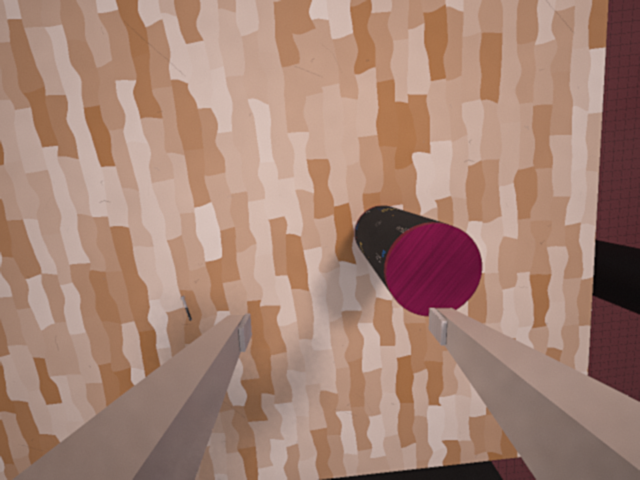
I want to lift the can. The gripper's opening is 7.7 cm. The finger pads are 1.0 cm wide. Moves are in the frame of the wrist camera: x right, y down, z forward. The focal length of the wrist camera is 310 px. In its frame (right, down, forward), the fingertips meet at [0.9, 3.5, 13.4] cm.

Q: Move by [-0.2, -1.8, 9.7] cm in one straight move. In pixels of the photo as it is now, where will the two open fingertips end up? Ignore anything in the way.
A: [277, 264] and [380, 261]

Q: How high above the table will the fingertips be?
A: 7.2 cm

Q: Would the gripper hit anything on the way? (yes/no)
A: yes
